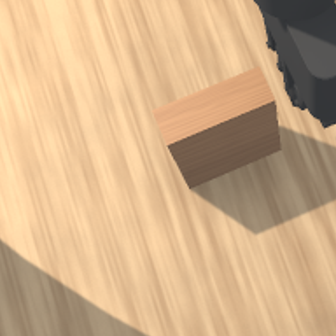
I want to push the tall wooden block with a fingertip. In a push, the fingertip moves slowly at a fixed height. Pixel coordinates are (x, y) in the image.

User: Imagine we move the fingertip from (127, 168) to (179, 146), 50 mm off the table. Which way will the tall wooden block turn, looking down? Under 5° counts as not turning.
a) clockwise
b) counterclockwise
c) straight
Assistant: c
